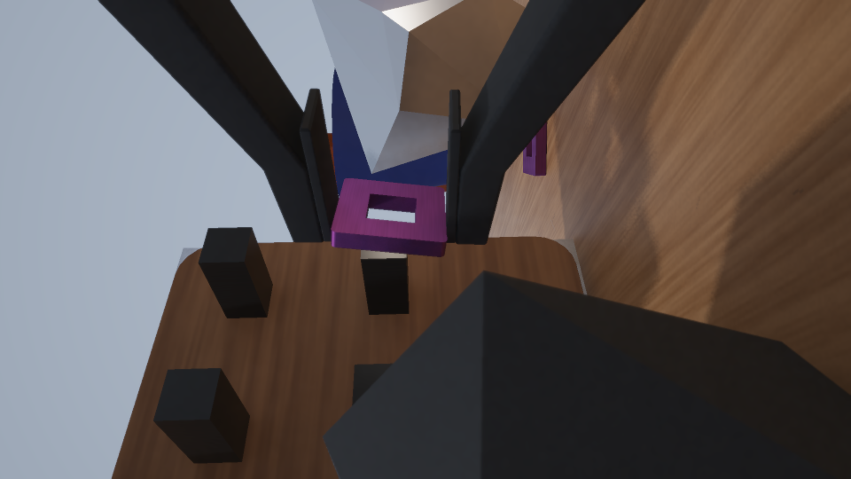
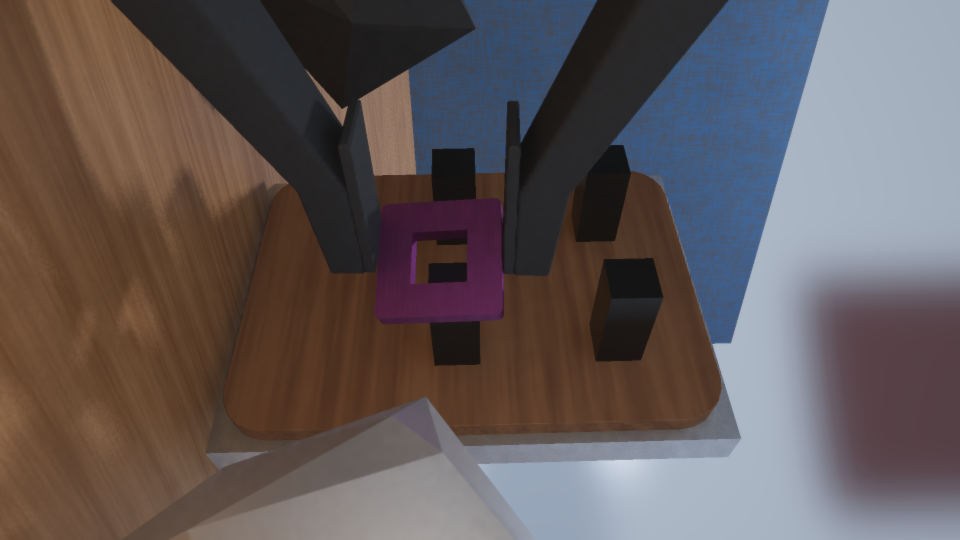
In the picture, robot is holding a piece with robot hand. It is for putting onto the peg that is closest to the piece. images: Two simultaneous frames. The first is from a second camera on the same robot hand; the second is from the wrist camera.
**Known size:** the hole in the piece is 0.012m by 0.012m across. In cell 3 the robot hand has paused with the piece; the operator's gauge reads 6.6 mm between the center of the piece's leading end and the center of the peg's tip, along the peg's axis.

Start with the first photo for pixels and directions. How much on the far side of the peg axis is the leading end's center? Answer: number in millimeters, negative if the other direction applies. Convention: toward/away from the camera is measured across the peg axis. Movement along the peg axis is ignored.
0.1
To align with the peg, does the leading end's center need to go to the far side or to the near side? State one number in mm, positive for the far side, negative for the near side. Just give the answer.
-0.1
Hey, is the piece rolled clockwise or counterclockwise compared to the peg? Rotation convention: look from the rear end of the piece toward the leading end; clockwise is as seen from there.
clockwise
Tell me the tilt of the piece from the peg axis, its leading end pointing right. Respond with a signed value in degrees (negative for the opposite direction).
-8
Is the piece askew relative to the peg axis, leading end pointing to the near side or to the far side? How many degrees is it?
16° to the near side
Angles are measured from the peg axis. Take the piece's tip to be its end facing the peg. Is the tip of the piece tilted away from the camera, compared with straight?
No
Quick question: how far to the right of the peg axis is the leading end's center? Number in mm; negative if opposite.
2.2
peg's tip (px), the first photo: [383, 240]
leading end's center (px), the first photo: [390, 222]
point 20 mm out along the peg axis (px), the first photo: [378, 185]
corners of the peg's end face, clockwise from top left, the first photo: [362, 224], [406, 223], [406, 257], [360, 258]
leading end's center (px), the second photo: [442, 264]
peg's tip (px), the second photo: [453, 282]
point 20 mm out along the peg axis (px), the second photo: [450, 220]
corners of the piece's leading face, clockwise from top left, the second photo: [386, 213], [502, 207], [504, 320], [379, 325]
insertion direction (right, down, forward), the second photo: [0.00, 0.64, 0.77]
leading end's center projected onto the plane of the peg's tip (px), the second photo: [444, 283]
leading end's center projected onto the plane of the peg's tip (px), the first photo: [392, 239]
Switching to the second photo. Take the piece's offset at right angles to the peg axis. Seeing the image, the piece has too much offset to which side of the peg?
The left
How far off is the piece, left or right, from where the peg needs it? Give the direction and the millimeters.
2.2 mm left
